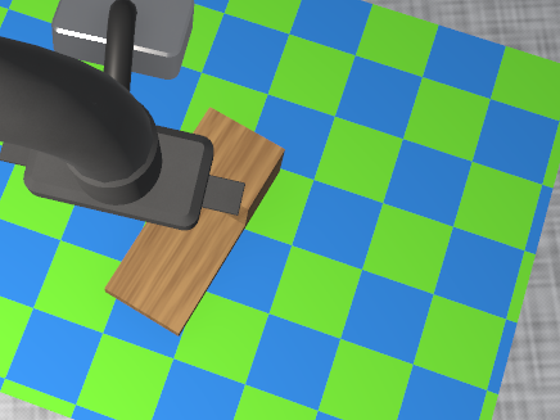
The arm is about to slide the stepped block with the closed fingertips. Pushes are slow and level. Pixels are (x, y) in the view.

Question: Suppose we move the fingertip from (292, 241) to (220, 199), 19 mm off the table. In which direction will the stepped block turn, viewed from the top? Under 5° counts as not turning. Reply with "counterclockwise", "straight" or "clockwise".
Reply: straight
